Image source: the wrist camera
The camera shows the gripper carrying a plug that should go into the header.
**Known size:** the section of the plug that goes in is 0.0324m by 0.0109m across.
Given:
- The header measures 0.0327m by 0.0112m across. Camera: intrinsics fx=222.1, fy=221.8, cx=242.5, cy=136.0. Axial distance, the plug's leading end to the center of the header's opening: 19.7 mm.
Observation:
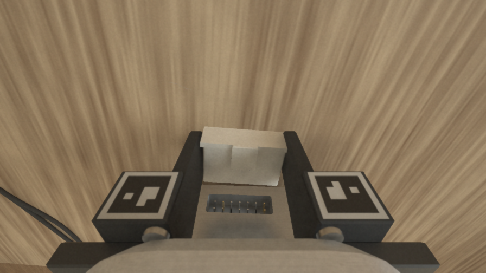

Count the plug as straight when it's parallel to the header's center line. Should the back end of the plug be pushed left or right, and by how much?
Left, 4°

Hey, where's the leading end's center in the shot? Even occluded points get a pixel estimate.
(240, 175)

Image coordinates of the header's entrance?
(239, 203)

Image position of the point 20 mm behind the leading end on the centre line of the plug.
(244, 139)

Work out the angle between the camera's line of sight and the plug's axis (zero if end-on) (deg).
46 deg

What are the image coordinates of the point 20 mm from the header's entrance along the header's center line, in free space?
(240, 174)

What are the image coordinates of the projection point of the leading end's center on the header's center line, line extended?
(240, 175)

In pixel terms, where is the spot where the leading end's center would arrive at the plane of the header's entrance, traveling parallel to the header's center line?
(239, 203)
